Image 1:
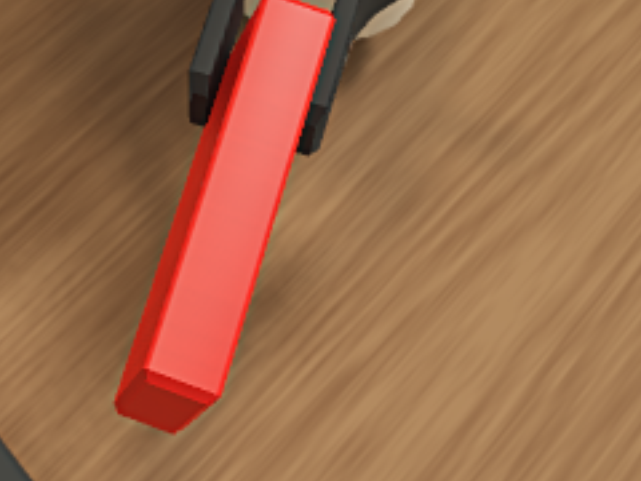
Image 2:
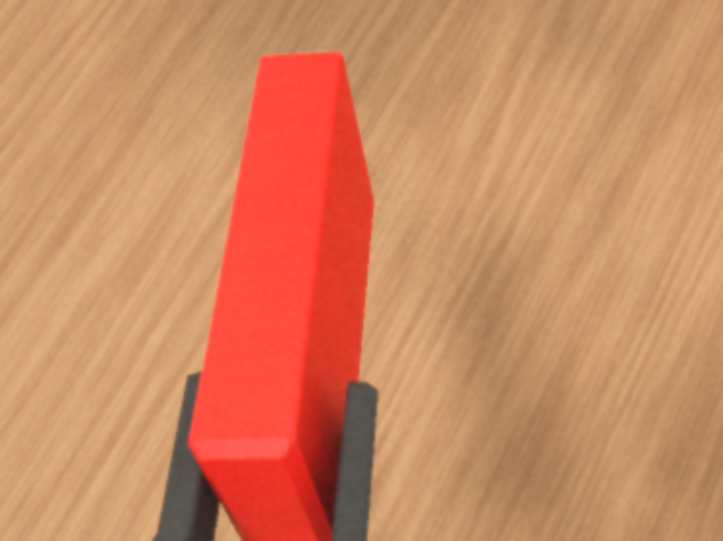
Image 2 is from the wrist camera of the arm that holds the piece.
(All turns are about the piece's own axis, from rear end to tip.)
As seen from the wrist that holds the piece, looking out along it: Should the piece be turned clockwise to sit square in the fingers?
Yes
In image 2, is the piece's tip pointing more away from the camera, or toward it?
Away
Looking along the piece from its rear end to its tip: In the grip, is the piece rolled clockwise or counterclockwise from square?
Counterclockwise
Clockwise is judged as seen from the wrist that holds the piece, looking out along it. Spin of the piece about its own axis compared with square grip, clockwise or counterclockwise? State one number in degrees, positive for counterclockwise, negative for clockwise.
11
